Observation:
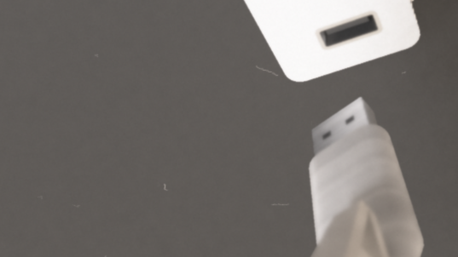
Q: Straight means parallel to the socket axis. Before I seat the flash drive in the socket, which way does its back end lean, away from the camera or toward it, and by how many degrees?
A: Toward the camera, by 17 degrees.
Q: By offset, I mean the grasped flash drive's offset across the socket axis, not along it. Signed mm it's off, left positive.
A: 4.1 mm
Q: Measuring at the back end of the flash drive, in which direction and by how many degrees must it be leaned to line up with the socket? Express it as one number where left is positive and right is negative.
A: +2°
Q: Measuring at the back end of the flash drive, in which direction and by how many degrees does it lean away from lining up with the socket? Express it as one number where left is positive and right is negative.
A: -2°
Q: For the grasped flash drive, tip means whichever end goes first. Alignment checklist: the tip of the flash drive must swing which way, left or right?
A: right
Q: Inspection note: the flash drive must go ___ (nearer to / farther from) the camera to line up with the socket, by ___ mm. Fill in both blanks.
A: Nearer to, 0.9 mm
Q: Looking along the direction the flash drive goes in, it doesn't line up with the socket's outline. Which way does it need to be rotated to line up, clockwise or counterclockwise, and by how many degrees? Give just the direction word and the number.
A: clockwise 15
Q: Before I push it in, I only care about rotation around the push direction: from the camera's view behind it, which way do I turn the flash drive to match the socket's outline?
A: Clockwise
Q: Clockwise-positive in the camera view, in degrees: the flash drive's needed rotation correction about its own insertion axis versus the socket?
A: 15°
